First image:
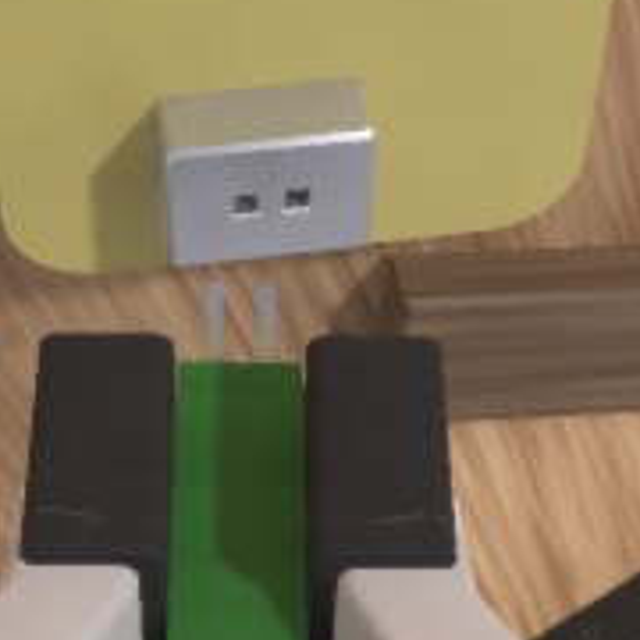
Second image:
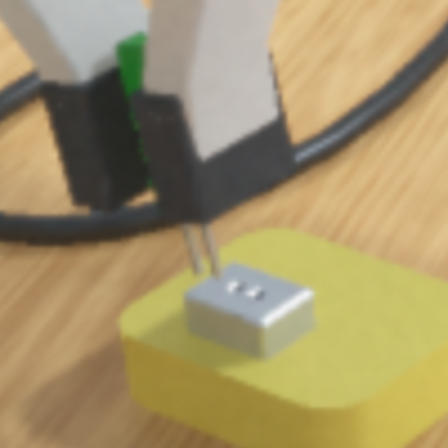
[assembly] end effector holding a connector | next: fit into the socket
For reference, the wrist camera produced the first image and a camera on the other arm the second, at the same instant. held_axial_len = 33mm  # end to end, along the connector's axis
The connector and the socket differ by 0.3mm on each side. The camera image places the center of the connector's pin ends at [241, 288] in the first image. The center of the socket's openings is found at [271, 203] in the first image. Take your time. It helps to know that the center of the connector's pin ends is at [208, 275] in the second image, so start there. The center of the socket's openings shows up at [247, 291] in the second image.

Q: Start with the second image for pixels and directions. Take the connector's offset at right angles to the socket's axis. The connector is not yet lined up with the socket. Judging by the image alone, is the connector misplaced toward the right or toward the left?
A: Toward the left
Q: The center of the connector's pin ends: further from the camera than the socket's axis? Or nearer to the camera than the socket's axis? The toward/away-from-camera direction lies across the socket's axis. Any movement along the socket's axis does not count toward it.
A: nearer
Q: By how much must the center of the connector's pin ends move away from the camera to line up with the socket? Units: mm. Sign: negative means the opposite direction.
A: 1.1
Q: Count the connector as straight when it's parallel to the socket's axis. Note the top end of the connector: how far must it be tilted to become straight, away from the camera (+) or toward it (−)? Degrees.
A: -7°
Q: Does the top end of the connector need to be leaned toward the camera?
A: Yes
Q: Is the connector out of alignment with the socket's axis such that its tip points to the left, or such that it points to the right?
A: right
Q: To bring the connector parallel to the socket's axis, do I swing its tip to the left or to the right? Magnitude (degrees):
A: left, 7 degrees
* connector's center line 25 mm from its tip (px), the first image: [238, 586]
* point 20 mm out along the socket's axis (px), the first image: [327, 426]
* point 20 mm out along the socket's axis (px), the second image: [231, 156]
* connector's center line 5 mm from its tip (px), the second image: [199, 241]
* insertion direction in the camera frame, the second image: [0.03, 0.81, 0.58]
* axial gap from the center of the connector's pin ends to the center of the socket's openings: 3.6 mm
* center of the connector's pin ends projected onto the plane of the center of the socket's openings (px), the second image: [211, 299]
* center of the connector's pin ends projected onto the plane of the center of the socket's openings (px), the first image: [232, 251]
